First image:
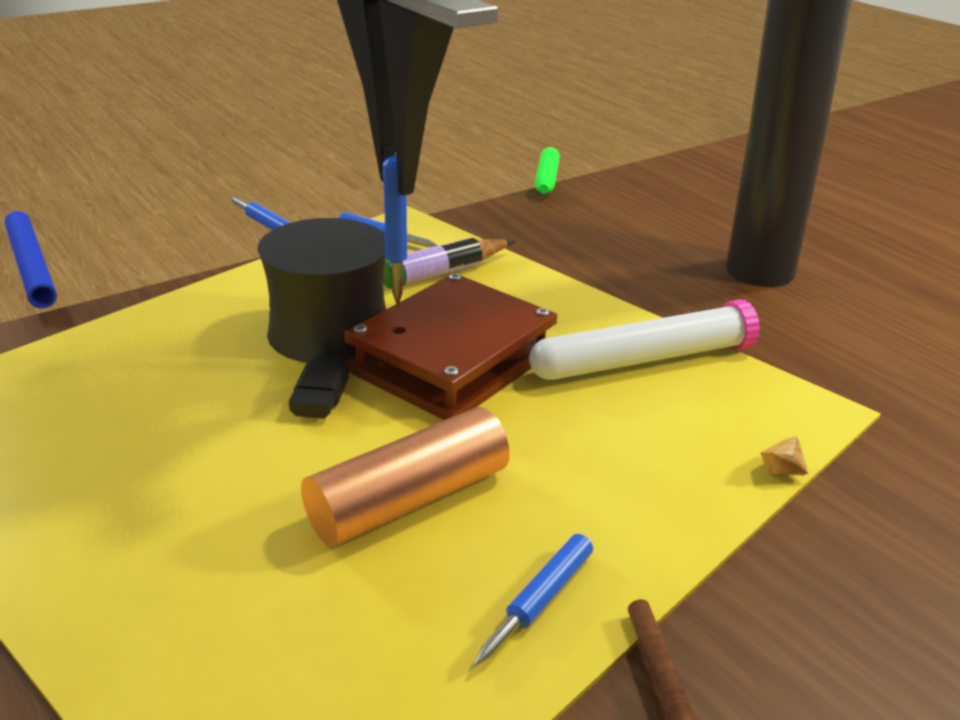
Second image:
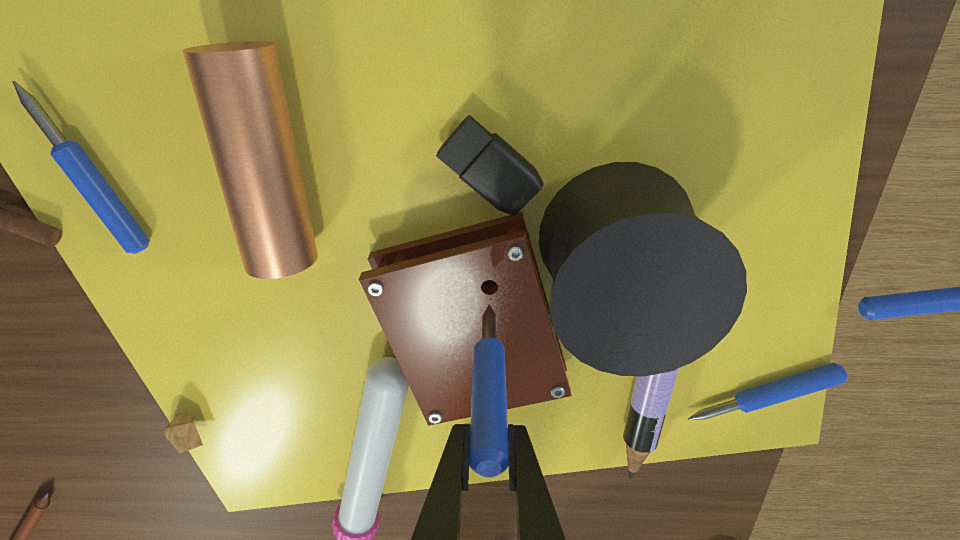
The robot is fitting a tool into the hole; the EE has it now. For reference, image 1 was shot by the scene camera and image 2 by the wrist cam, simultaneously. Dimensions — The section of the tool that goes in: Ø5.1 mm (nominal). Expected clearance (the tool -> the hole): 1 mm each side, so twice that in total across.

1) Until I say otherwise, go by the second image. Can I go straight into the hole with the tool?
Yes. It's lined up and straight, so slide it straight in.
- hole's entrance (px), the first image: (398, 330)
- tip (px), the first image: (397, 306)
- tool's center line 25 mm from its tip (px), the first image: (396, 260)
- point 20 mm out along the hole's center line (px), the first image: (398, 295)
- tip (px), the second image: (489, 305)
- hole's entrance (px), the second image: (489, 287)
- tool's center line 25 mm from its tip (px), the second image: (489, 346)
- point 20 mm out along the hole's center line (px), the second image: (489, 315)
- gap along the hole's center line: 13.5 mm
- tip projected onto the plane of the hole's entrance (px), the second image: (489, 286)
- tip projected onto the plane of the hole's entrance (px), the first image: (398, 330)
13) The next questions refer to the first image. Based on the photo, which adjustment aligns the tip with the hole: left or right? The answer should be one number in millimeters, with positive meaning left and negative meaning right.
-0.3
